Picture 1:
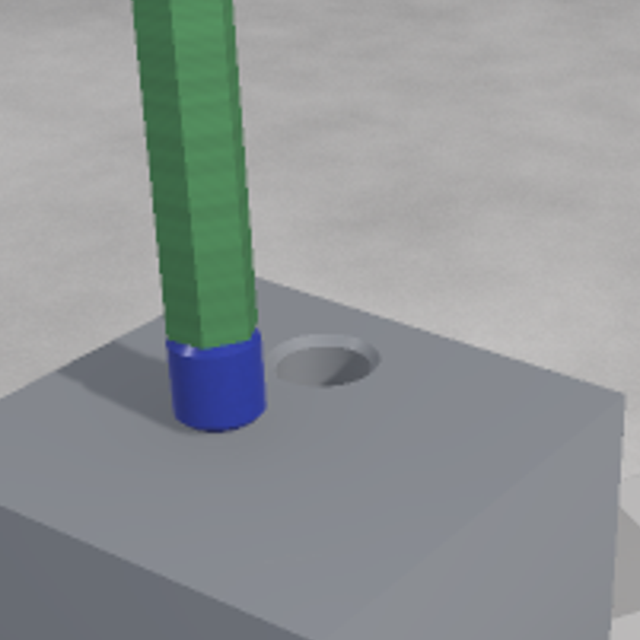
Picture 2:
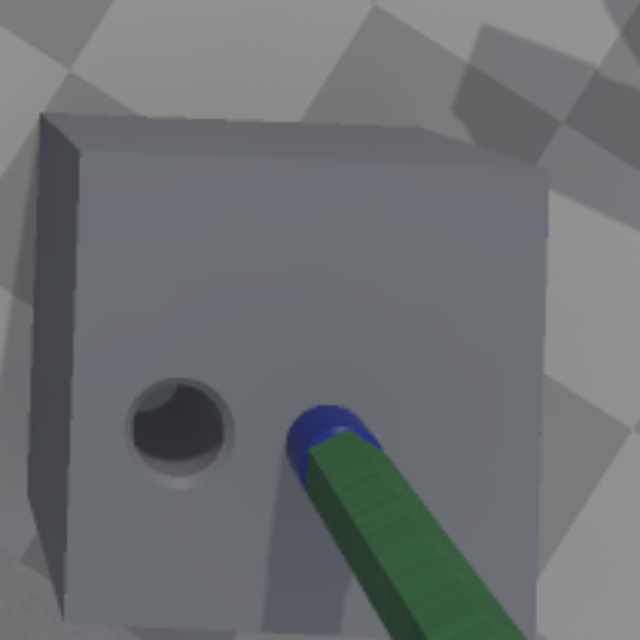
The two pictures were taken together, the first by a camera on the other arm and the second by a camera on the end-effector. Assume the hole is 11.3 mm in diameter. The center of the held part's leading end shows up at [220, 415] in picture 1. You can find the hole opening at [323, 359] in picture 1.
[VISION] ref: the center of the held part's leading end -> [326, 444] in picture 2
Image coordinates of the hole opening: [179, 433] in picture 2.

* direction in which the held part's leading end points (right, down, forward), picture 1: [0.00, 0.90, 0.43]
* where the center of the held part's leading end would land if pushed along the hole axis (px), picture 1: [221, 419]
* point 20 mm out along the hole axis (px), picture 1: [318, 203]
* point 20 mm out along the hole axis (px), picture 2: [209, 479]
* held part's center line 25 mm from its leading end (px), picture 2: [375, 517]
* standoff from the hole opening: 0 mm

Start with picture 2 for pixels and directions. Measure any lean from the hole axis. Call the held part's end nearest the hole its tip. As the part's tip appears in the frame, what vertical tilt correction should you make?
Tip tilted down

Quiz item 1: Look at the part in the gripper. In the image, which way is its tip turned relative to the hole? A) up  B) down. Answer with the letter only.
A

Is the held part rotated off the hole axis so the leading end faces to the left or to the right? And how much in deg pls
1.8° right

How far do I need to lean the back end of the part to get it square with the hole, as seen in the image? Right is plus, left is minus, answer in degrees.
1.8°
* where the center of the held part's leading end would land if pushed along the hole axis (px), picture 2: [325, 443]

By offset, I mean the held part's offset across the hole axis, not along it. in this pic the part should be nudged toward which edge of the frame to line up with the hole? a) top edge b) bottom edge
a
